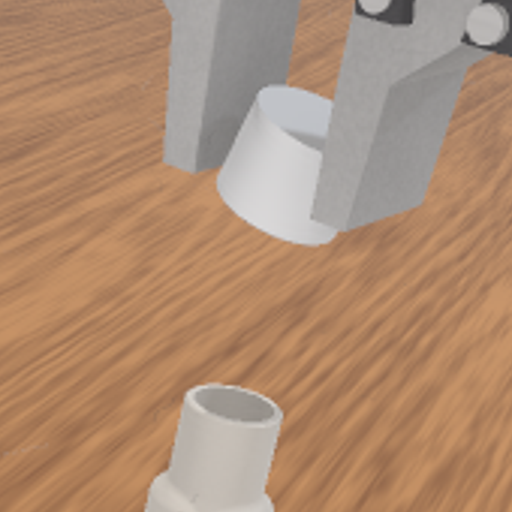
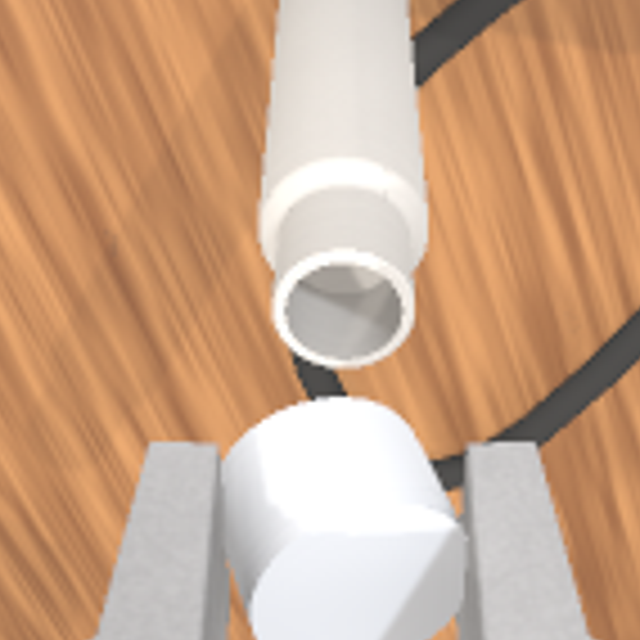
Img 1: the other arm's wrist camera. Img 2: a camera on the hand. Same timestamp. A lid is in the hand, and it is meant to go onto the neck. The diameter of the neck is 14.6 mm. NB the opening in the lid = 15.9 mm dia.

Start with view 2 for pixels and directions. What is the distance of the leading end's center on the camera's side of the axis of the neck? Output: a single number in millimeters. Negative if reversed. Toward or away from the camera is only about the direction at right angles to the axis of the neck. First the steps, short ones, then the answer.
View 2: leading end at (316, 481), neck at (343, 312)
View 1: leading end at (275, 207), neck at (234, 404)
Let g be the gap along the axis, d the offset away from view 2's camera, and s the offset to the right in view 2
s ≈ -2.4 mm
In view 2 it looks 14.4 mm out along the axis: 0.57 g + 0.82 d + 0.01 s = 14.4
In view 1 it looks 28.1 mm out along the axis: 0.93 g - 0.31 d - 0.2 s = 28.1
Solving: g = 28.9 mm, d = -2.5 mm
Answer: 2.5

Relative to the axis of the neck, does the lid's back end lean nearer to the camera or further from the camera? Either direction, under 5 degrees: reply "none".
none

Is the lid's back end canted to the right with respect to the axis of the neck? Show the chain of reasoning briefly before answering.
Leading end at (316, 481)
10 mm back along its center line: (350, 561)
If it were straight, that would be at (314, 563)
The difference has a component of 35.8 px to the right
At about 12.51 px/mm, that's 35.8 / 12.51 = 2.9 mm
Its back end leans asin(2.9 / 10) = 17° that way, so its leading end points to the left
Answer: Yes

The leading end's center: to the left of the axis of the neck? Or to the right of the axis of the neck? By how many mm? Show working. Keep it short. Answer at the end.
Leading end at (316, 481), neck at (343, 312)
Gap along the axis ≈ 28.9 mm
Pushed straight on, it lands at (320, 292)
Its miss has a component of 23.3 px to the left
Scale that way ≈ 9.89 px/mm
Offset = 23.3 / 9.89 = 2.4 mm
Answer: Left, 2.4 mm

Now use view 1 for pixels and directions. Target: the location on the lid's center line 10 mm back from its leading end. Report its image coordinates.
(307, 146)

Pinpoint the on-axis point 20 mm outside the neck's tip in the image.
(264, 275)

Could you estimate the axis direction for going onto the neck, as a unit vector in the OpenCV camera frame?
[-0.15, 0.88, 0.45]

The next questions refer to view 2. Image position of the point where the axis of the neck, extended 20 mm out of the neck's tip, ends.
(343, 437)

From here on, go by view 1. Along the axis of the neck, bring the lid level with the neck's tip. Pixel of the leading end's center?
(231, 395)

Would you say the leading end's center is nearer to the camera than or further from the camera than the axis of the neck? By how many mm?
Further, 3.3 mm
